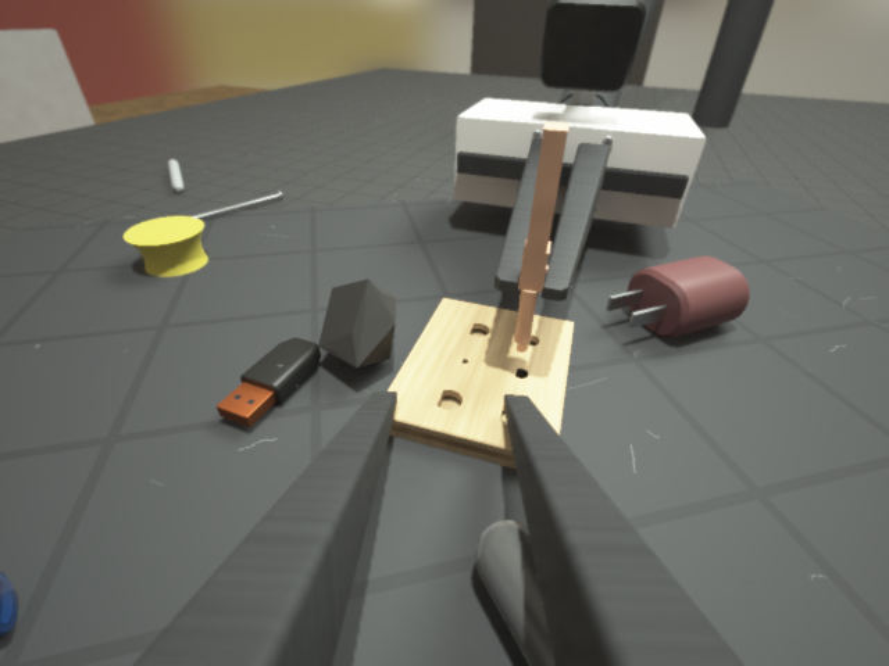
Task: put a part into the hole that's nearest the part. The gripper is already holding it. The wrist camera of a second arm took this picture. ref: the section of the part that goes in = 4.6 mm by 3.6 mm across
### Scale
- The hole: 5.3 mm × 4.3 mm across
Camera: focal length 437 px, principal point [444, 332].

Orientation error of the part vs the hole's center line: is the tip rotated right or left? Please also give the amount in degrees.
0°
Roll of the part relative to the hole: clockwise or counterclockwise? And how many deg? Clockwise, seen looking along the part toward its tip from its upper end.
Hard to tell from this view: somewhere between 12° clockwise and 25° counterclockwise. I'd look again from closer, or from another side.
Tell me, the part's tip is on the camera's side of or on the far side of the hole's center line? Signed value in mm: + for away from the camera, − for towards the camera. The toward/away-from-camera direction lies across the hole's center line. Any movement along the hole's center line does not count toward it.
+3
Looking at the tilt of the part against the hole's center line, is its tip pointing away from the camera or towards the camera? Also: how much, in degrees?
away, 2°
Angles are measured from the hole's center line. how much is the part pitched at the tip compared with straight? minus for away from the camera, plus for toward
-2°
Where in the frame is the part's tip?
[520, 348]
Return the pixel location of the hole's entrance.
[520, 373]
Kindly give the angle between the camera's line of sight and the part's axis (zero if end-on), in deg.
50°
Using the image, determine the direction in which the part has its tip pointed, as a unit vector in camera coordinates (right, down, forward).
[-0.01, 0.78, 0.62]
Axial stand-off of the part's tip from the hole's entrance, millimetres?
8 mm
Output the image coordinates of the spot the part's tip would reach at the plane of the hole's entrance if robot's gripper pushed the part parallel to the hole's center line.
[517, 367]
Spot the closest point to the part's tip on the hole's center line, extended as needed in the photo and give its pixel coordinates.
[524, 354]
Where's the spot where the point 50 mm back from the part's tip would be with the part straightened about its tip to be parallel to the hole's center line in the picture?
[544, 200]
